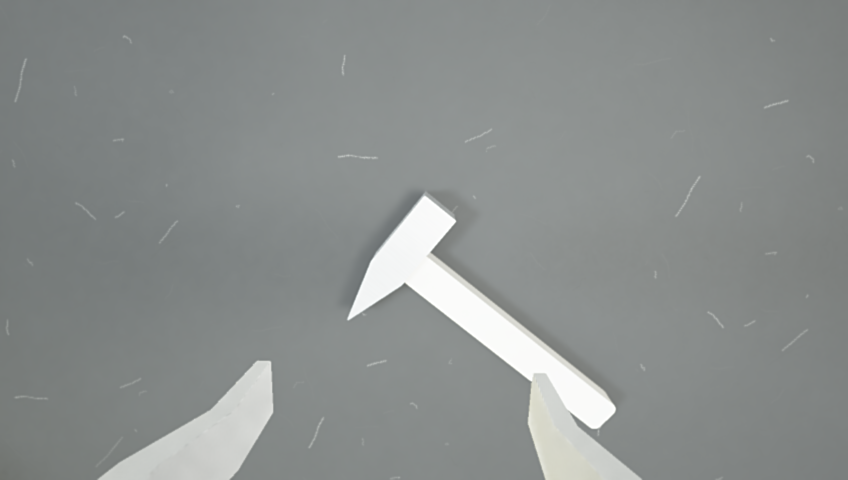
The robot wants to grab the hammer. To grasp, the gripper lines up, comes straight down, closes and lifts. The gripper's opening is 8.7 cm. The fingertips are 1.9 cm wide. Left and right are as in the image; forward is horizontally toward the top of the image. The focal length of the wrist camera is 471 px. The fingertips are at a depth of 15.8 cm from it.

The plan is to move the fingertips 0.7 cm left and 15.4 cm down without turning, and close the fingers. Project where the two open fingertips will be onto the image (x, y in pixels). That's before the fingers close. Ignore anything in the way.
(342, 263) and (475, 268)

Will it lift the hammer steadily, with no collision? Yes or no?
Yes

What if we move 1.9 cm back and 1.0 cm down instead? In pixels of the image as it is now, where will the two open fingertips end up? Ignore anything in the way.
(284, 419) and (522, 430)

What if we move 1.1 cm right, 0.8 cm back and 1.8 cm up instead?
(290, 442) and (578, 455)

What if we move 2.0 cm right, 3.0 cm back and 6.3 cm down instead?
(363, 374) and (545, 382)
